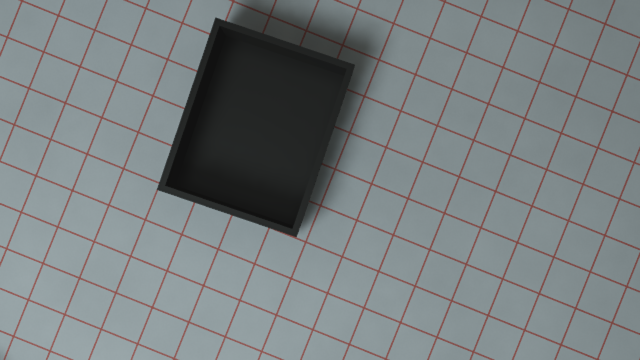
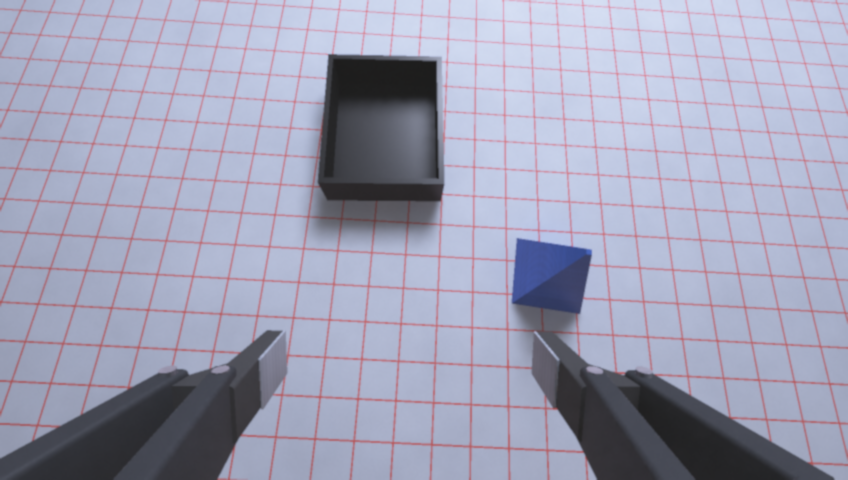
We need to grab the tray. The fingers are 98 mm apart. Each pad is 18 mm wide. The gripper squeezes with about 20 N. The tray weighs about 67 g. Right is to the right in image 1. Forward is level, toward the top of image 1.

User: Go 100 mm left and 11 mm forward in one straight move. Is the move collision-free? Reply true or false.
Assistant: true
